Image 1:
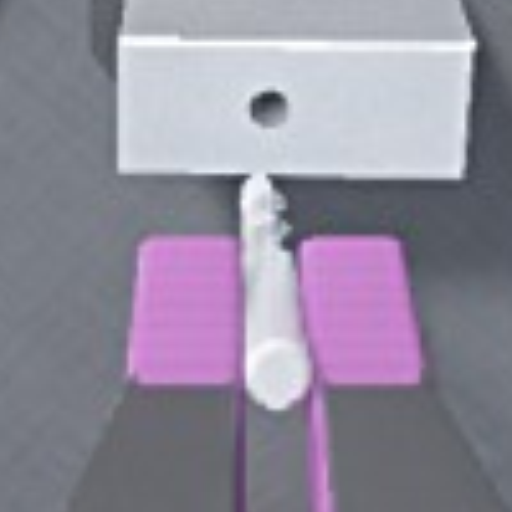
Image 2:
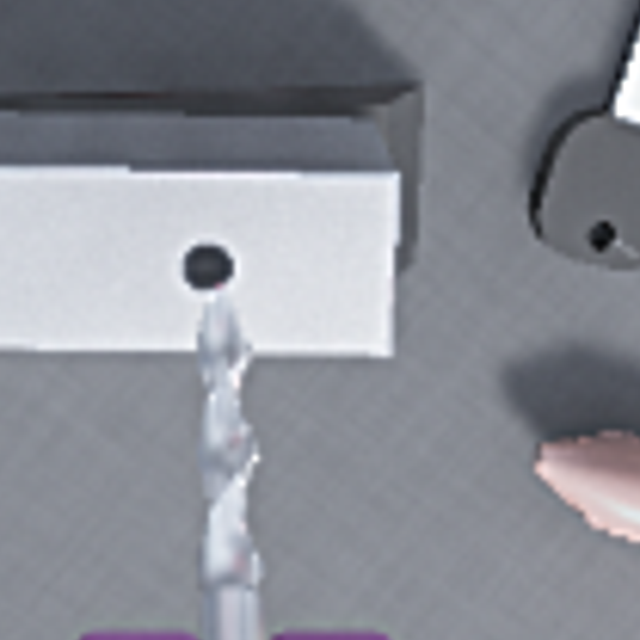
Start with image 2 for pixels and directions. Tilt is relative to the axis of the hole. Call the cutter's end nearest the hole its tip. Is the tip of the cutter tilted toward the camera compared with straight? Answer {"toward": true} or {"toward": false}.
{"toward": true}

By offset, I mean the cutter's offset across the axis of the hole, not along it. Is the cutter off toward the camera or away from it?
toward

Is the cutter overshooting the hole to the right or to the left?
right

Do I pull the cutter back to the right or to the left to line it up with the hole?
left
